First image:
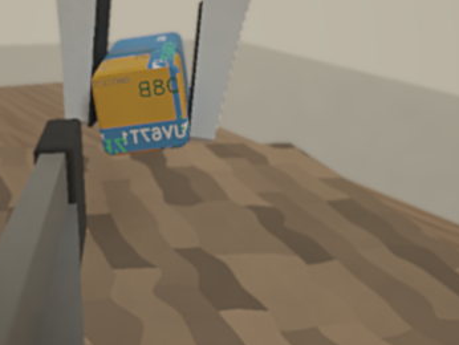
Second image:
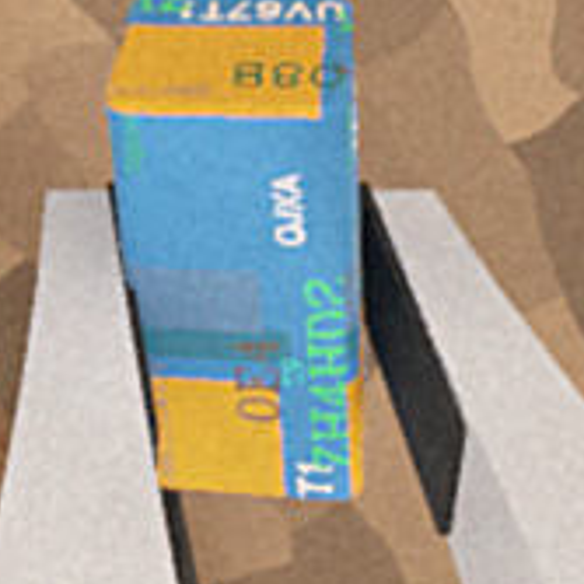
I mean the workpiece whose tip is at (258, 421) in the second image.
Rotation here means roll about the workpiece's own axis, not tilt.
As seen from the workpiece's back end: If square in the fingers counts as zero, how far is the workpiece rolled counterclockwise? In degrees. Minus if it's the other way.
-14
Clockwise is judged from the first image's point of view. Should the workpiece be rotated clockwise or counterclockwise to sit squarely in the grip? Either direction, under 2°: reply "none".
Clockwise
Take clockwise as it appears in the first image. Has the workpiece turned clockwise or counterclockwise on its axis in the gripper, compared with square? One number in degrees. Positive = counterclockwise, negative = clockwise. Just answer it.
+14
